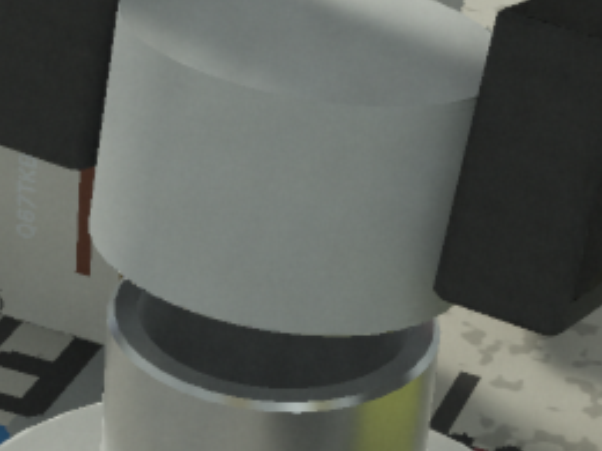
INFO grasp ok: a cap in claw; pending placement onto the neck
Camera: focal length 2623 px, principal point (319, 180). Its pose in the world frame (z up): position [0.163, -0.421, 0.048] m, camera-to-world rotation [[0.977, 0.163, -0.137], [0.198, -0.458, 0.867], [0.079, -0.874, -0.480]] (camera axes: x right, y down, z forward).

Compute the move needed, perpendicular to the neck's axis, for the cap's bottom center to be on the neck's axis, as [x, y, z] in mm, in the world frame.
[0.1, 0.2, 0.0]

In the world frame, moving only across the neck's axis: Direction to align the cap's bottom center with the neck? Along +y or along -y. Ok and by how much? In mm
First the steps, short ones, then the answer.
Move right ≈ 0.1 mm, along [0.99, 0.17, 0.00]
Move farther from the camera ≈ 0.2 mm, along [-0.17, 0.99, 0.00]
y: 0.1 × 0.17 + 0.2 × 0.99 = 0.2 mm
So: +y, 0.2 mm

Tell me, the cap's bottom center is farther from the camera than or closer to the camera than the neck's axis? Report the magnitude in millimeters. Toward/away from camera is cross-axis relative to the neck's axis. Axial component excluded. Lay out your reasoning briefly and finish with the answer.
Bottom at (278, 250), neck at (274, 312)
Gap along the axis ≈ 6.0 mm
Pushed straight on, it lands at (273, 314)
Its miss has a component of 1.4 px closer to the camera
Scale that way ≈ 6.48 px/mm
Offset = 1.4 / 6.48 = 0.2 mm
So: closer, 0.2 mm

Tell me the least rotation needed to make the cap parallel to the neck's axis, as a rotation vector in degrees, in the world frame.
[7, -3, 0]

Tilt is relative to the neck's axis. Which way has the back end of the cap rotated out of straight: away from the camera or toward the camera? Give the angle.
Away from the camera, 6°

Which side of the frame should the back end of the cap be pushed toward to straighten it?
Left

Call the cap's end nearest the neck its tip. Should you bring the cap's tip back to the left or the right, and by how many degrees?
The right, 4°
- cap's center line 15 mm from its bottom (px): (307, 76)
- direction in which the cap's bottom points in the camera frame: [-0.16, 0.91, 0.38]
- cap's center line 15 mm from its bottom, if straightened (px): (292, 82)
